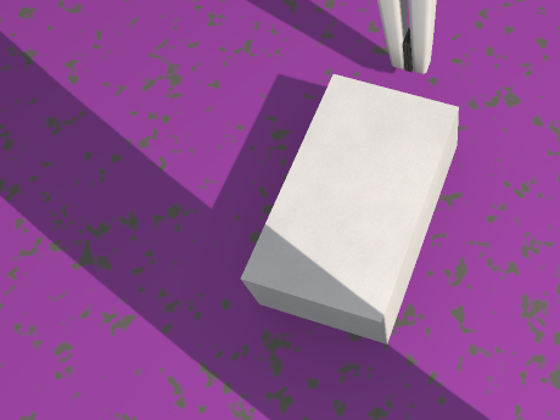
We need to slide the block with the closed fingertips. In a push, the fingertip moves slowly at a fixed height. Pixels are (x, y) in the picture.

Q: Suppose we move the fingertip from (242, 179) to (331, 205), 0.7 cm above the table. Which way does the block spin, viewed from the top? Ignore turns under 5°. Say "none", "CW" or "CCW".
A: none

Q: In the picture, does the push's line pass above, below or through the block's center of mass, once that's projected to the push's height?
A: Through it

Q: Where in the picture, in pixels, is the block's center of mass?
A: (359, 205)

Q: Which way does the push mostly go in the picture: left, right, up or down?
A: right
